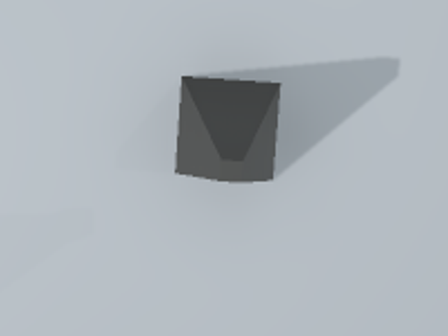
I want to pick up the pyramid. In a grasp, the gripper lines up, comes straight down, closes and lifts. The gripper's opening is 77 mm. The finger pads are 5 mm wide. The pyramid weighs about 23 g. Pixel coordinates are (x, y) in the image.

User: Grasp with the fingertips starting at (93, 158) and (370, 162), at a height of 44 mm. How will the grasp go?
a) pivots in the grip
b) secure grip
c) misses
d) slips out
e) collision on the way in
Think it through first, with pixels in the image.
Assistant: Way in: clear.
The fingers overlap it by 17 mm from their tips.
Width at the pads: 12 mm
Once gripped, the pads press on it about 15° from head-on.
Weight: about 23 g
Center of mass: (228, 139), 1 mm horizontally from the middle of where it's gripped
The pads can hold that.
Answer: b
